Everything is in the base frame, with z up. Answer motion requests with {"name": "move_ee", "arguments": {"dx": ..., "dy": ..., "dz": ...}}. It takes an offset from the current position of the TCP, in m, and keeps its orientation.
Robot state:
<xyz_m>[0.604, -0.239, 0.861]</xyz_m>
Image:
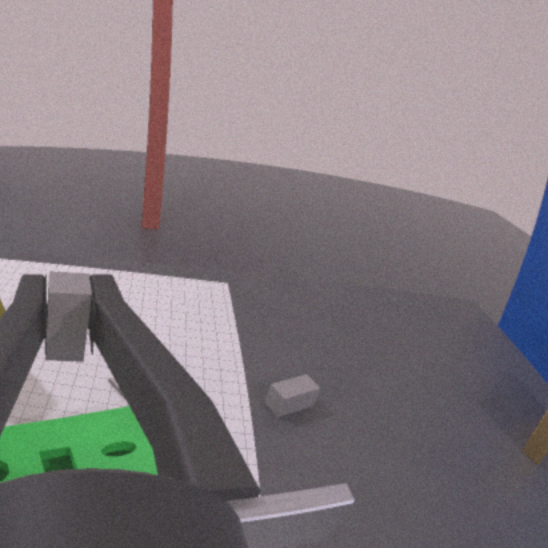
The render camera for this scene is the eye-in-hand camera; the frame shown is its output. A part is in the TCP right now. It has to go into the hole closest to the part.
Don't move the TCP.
{"name": "move_ee", "arguments": {"dx": 0.000, "dy": 0.000, "dz": 0.000}}
